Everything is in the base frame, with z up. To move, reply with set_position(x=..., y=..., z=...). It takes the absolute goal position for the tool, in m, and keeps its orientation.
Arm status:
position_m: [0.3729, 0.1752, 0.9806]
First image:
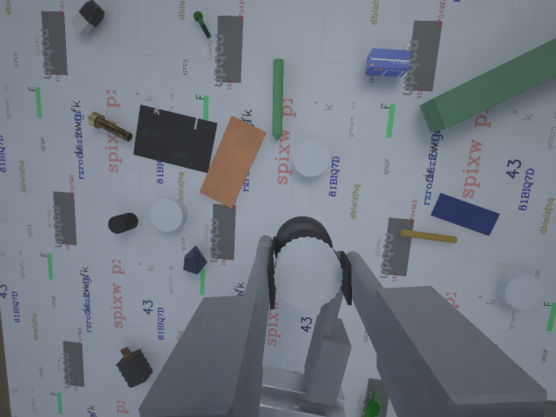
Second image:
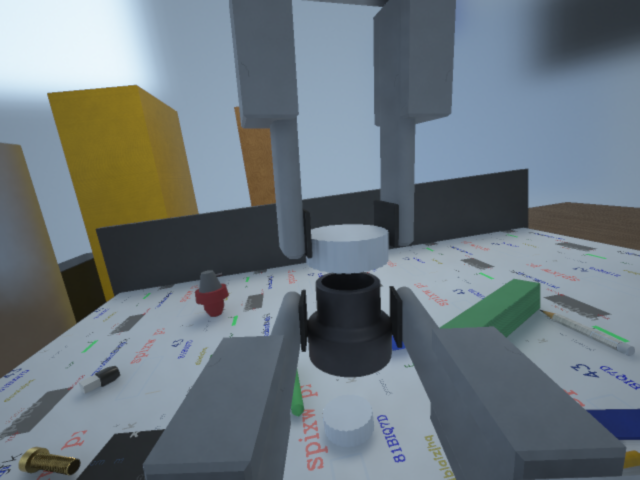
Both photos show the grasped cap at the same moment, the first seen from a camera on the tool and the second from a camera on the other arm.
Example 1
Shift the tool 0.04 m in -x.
set_position(x=0.3329, y=0.1752, z=0.9806)
